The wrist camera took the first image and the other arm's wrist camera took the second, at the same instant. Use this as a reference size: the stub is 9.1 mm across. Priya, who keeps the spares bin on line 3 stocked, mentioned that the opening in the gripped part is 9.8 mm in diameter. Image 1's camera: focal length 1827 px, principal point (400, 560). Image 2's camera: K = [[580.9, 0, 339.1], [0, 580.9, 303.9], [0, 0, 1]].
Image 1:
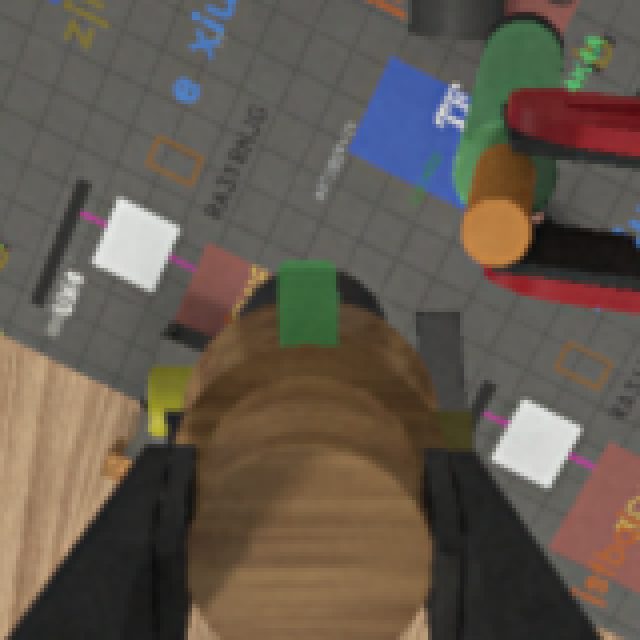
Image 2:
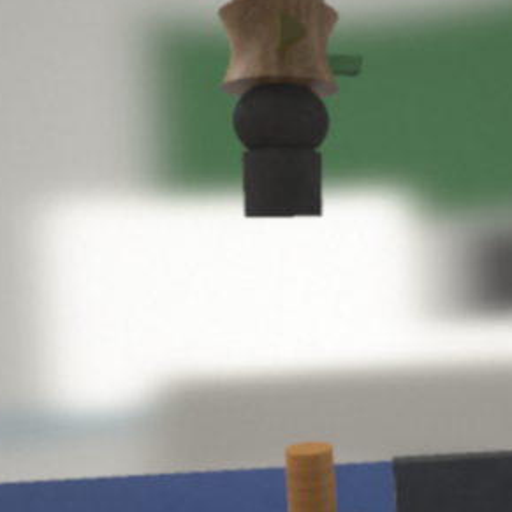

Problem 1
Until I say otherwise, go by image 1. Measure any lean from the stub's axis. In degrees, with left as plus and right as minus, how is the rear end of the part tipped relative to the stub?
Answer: -6.8°
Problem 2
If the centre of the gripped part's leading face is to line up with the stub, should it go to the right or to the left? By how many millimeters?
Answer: Right, 17.7 mm
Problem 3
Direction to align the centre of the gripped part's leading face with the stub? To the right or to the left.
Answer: Right
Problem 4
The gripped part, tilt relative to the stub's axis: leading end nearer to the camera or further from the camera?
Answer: Further
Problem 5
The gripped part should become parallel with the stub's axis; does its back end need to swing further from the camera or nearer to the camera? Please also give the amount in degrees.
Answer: Further, 3.5°
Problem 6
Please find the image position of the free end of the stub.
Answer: (495, 232)
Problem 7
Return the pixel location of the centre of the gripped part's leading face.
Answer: (312, 340)
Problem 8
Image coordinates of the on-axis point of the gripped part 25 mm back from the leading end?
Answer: (311, 416)
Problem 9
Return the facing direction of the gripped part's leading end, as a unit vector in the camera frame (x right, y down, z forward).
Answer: [-0.04, -0.41, 0.91]
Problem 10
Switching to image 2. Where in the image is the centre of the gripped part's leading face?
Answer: (283, 217)
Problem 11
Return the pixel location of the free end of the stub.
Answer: (308, 448)
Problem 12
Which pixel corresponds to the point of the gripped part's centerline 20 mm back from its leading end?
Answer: (281, 122)
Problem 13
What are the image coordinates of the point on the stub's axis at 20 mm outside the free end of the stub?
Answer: (301, 343)
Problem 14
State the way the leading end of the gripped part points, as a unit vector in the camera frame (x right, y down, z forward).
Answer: [0.01, 0.99, 0.15]
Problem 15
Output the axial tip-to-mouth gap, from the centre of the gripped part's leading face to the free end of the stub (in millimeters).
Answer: 46.1 mm
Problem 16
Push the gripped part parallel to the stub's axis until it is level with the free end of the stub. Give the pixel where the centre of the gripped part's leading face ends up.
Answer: (297, 426)
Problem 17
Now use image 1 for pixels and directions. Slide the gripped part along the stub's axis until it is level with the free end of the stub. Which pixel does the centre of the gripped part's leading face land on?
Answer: (358, 227)
